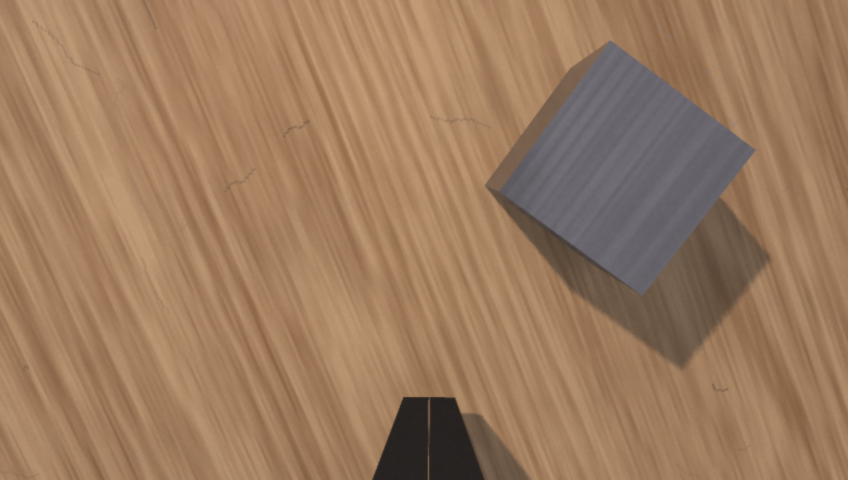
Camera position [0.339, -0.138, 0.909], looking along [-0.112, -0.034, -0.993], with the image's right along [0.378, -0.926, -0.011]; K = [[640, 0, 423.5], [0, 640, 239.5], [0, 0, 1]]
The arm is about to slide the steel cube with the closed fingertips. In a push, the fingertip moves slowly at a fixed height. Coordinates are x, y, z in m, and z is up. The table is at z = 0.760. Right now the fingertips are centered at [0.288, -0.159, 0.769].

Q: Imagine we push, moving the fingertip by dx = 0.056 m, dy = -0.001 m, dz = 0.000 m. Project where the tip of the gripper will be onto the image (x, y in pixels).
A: [528, 183]

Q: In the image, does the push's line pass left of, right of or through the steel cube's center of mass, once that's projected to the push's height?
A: Left of it

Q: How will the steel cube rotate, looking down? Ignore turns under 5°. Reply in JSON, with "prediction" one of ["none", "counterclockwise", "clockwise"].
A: {"prediction": "clockwise"}
